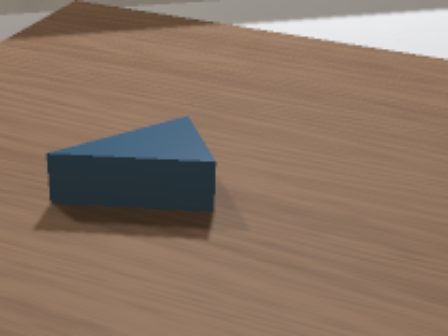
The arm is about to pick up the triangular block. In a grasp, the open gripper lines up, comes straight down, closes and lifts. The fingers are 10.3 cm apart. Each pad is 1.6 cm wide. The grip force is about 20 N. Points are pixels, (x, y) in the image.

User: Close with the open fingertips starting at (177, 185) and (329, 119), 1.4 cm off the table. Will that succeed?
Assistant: No
